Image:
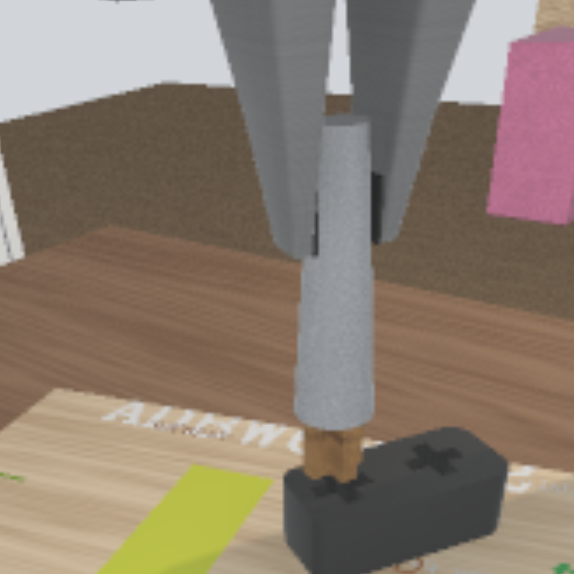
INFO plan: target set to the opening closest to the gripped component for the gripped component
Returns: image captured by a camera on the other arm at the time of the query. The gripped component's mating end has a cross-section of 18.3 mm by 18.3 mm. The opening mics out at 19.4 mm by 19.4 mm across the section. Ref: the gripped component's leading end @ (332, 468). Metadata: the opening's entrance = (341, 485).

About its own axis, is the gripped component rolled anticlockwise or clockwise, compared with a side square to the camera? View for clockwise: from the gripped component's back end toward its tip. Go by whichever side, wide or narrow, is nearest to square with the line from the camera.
anticlockwise

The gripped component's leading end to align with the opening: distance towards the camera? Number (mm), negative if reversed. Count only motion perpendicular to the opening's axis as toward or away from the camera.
3.9

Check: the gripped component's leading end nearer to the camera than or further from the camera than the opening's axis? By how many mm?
further, 3.9 mm

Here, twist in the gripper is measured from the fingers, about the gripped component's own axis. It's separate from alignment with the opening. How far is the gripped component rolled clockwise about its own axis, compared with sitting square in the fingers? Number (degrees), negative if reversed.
-6

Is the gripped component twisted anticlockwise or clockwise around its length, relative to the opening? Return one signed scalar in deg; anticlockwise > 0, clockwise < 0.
6
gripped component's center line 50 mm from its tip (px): (335, 309)
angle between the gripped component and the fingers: 0 degrees
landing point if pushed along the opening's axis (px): (332, 478)
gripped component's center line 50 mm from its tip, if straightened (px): (335, 309)
